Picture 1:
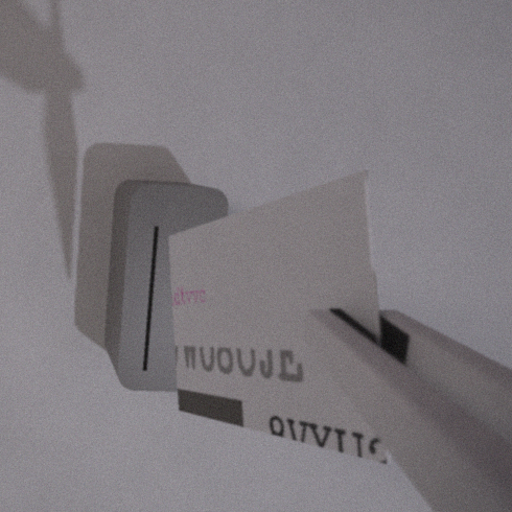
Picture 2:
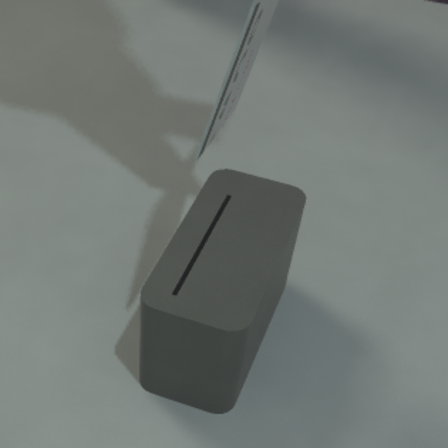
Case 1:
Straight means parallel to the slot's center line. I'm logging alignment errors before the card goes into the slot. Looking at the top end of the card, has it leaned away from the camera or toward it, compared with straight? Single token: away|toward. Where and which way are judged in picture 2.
away

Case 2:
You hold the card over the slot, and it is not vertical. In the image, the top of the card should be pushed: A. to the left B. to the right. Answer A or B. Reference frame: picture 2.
A

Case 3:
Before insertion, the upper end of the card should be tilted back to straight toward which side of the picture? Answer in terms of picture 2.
Left

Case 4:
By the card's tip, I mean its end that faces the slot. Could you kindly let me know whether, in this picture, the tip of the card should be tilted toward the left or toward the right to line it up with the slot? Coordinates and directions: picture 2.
The tip should be tilted toward the right.

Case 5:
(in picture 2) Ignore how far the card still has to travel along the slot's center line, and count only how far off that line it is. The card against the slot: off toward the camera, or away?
away
